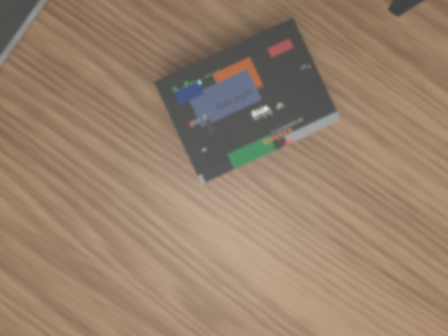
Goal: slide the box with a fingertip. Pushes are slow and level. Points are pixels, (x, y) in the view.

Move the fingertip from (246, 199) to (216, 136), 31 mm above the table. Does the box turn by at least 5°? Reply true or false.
true
